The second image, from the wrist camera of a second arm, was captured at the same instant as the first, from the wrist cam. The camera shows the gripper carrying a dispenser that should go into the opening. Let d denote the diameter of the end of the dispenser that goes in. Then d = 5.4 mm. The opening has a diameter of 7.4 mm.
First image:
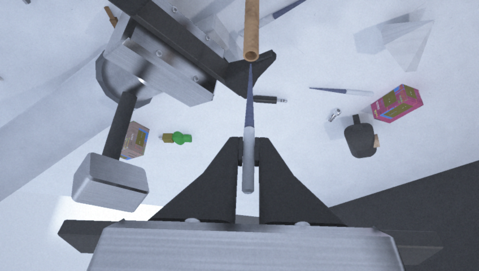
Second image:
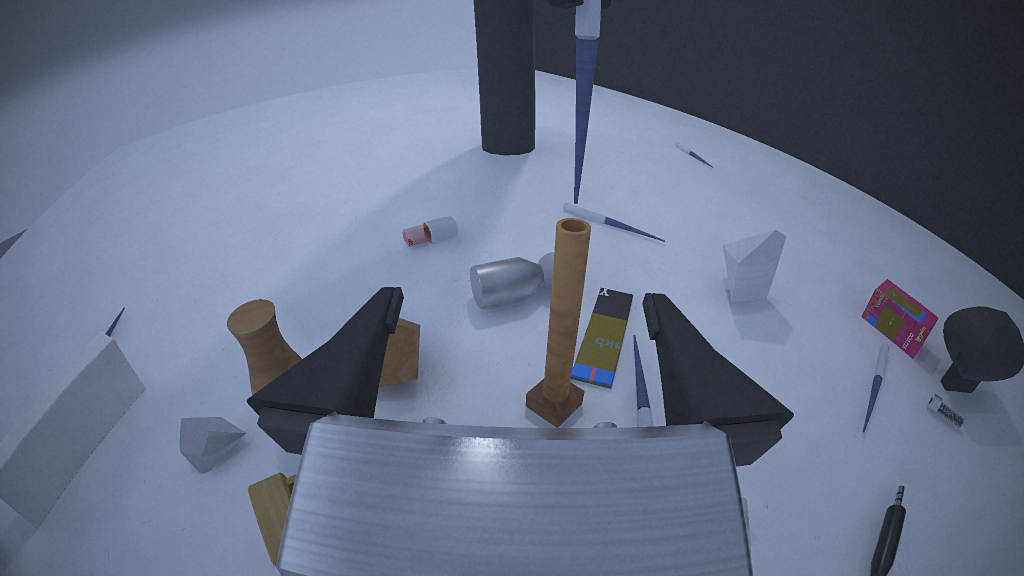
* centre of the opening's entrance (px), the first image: (250, 55)
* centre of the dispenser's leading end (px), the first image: (250, 64)
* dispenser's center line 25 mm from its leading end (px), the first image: (250, 97)
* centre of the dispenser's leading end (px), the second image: (575, 203)
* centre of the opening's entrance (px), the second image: (573, 225)
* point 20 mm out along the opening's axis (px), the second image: (579, 159)
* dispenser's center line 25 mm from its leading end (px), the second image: (582, 114)
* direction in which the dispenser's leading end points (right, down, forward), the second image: [-0.01, 0.81, 0.59]
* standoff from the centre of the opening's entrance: 7.0 mm
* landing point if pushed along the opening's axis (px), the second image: (573, 225)
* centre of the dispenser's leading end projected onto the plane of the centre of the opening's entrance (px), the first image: (250, 55)

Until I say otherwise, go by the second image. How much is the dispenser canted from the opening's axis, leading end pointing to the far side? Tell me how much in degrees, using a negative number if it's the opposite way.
0
